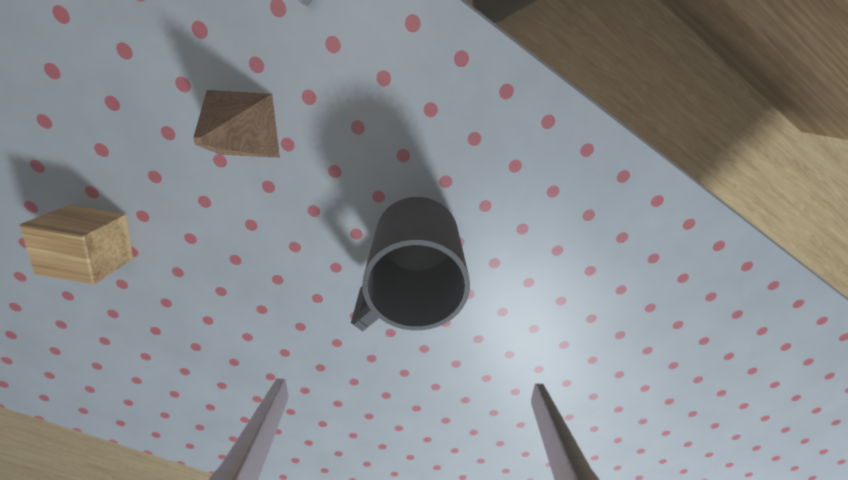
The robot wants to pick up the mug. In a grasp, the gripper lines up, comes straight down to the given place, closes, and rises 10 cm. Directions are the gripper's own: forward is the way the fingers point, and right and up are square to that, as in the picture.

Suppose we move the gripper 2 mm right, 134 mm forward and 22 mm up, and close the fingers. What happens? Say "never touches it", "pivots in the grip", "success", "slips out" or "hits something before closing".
slips out
